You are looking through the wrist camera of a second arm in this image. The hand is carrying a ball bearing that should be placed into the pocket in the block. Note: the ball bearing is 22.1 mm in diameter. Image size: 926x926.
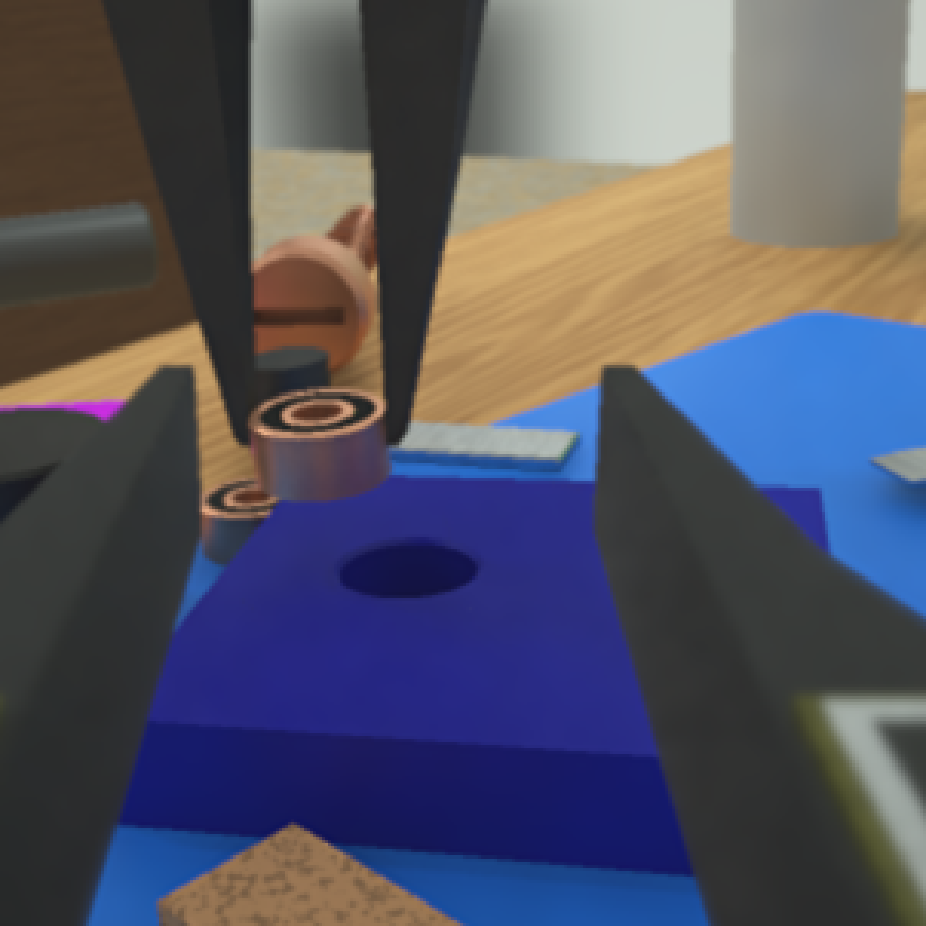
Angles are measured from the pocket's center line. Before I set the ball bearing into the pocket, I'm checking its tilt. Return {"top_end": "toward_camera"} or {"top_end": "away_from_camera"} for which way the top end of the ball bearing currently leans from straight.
{"top_end": "toward_camera"}
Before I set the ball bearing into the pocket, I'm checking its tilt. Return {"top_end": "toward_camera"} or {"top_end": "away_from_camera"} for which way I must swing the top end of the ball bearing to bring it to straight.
{"top_end": "away_from_camera"}
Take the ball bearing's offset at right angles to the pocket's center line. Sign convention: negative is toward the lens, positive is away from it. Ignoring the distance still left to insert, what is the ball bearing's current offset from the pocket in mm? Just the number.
3.2
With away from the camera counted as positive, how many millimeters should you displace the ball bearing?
-3.2 mm
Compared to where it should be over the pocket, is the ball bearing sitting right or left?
left
